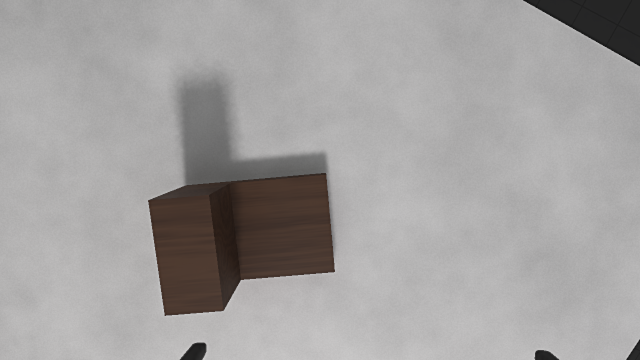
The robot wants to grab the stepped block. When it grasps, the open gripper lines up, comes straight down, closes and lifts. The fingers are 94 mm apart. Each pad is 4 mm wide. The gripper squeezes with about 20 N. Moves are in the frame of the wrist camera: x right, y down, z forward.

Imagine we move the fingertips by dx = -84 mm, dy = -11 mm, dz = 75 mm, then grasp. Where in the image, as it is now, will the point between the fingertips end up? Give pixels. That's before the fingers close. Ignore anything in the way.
(171, 260)

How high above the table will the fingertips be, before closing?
45 mm

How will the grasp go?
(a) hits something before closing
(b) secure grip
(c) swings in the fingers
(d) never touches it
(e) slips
b
